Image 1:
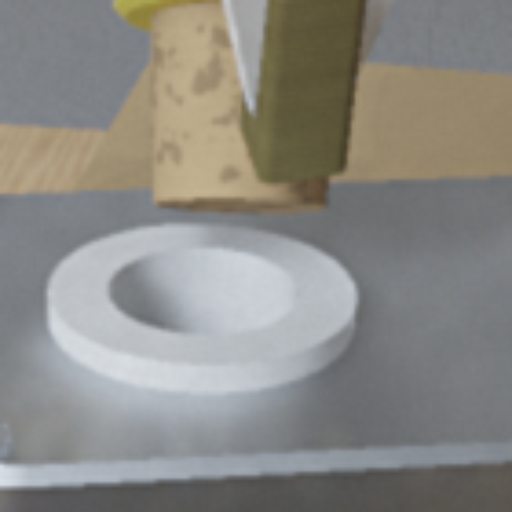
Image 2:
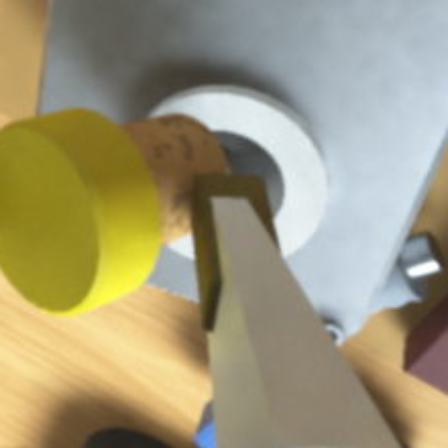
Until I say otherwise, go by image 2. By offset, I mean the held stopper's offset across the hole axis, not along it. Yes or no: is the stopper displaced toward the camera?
Yes
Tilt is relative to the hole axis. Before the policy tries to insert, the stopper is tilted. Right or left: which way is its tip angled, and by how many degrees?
Right, 29 degrees
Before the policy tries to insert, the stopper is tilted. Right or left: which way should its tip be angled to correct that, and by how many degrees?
Left, 29 degrees
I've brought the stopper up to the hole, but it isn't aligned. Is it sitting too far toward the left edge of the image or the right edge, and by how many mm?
The left edge, 7.1 mm
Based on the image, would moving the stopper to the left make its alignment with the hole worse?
Yes
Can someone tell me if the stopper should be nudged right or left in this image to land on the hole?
It should be nudged right.
